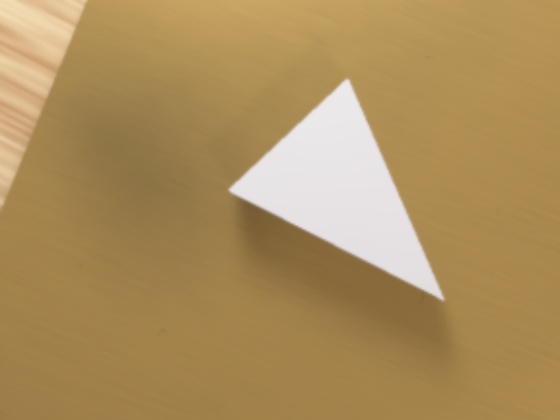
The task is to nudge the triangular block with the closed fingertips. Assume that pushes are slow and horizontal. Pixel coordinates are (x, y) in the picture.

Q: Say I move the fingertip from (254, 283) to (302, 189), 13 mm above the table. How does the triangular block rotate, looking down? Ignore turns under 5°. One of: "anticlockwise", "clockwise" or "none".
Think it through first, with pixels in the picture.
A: In the picture, it goes mostly up.
The center of mass is at (341, 189).
The push's line passes left of the center of mass.
Pushing up, left of the center of mass, turns it clockwise.
Answer: clockwise
